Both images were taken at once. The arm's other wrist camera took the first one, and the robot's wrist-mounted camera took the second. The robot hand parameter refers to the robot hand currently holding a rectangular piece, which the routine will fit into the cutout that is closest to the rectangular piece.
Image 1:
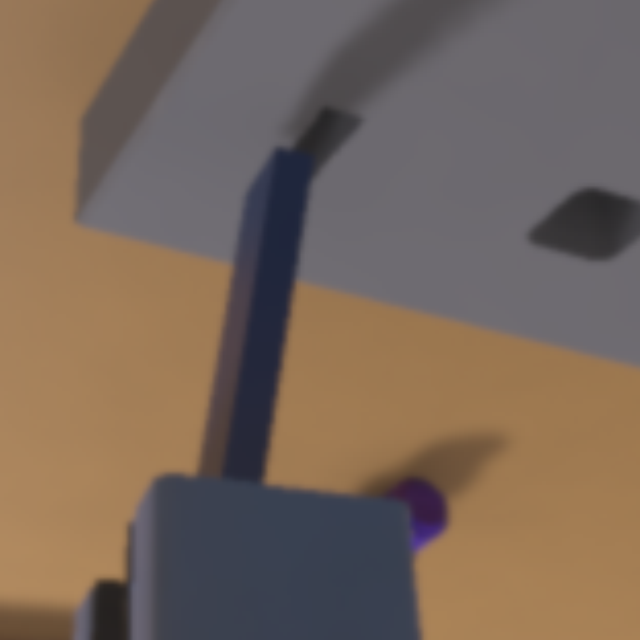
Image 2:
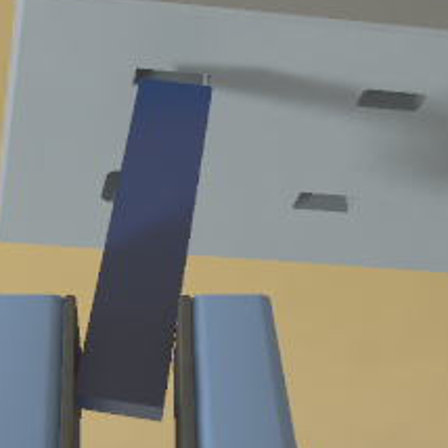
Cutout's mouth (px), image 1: (318, 145)
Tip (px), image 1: (279, 175)
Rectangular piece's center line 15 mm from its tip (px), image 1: (253, 329)
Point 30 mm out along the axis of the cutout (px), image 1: (330, 443)
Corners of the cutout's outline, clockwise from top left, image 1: (325, 107), (365, 119), (312, 181), (274, 170)
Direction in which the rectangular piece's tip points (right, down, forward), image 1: [0.15, -0.90, 0.40]
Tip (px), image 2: (175, 90)
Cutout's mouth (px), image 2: (171, 80)
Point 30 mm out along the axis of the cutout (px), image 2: (176, 282)
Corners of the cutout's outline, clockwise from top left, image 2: (137, 68), (210, 75), (203, 92), (132, 85)
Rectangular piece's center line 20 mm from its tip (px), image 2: (153, 214)
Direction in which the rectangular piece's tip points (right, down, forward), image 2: [0.16, -0.78, 0.61]
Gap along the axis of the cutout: 4 mm
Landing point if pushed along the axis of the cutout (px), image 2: (174, 63)
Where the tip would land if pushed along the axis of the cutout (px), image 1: (278, 135)

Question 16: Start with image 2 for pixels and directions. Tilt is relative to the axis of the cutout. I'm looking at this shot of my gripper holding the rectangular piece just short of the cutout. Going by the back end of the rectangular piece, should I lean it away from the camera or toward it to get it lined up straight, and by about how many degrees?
Away from the camera, 7°

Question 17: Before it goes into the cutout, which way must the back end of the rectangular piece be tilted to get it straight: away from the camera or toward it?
The back end must be tilted 7° away from the camera.

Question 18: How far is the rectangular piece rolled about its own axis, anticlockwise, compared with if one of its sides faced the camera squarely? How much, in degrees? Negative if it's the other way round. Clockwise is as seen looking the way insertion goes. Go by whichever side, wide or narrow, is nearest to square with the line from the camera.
4

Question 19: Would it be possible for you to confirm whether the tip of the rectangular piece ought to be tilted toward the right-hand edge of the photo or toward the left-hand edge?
It ought to be tilted toward the left-hand edge.

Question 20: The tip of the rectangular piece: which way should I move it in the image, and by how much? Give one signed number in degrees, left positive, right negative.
9°

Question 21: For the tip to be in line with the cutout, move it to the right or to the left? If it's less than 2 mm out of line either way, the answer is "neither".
neither

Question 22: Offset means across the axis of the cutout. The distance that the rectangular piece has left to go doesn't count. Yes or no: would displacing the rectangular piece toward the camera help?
No

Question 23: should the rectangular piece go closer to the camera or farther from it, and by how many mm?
farther from the camera, 4 mm

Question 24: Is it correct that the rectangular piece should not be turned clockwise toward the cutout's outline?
No

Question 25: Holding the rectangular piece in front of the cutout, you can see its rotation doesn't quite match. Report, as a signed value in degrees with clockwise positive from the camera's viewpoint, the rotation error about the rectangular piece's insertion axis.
-9 degrees

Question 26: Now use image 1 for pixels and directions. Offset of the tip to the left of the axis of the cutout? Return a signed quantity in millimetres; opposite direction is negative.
4

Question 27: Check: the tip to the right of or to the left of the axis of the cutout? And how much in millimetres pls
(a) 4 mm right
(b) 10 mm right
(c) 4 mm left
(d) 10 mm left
c
